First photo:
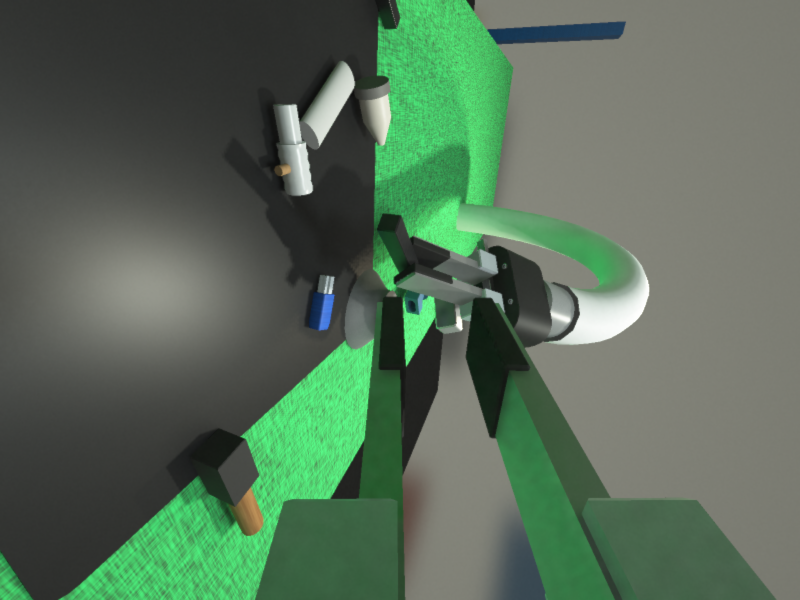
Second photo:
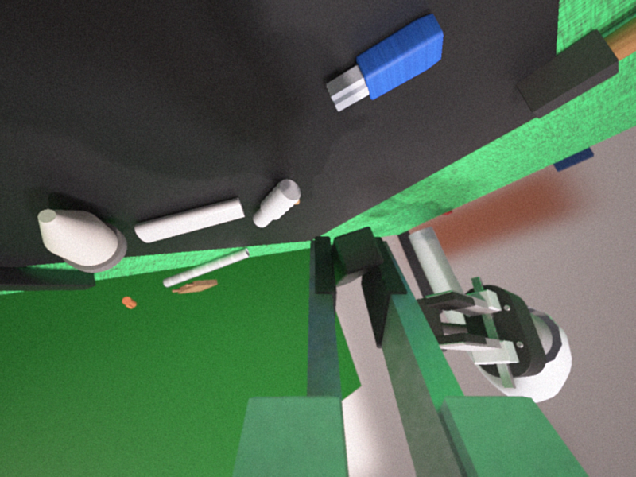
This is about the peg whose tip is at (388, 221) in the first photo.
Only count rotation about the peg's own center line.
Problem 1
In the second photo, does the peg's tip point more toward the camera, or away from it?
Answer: away
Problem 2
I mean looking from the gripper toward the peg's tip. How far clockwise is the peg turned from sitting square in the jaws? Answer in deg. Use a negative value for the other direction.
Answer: -19
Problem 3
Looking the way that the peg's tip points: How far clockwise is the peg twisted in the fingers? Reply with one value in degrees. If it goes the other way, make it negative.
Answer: -19
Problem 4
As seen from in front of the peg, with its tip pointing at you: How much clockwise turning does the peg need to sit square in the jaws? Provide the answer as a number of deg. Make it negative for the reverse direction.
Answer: -19
